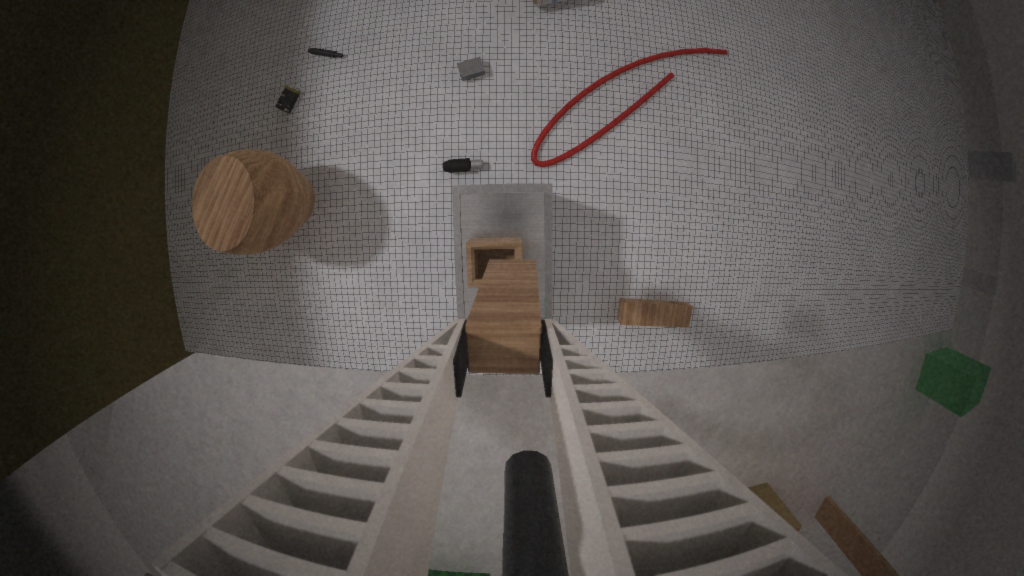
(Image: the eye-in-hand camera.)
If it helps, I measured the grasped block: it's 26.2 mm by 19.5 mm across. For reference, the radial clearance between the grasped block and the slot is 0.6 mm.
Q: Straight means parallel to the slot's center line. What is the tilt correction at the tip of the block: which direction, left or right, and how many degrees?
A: Left, 2.6°

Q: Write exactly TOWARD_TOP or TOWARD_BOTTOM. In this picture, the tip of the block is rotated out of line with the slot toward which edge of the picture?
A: TOWARD_TOP

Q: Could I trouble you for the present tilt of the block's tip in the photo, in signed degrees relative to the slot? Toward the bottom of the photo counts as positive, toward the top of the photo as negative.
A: -6.7°

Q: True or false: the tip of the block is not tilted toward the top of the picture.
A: False

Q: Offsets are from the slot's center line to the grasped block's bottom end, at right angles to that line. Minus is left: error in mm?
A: 12 mm

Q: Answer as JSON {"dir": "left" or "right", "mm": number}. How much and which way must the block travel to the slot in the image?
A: {"dir": "left", "mm": 12}
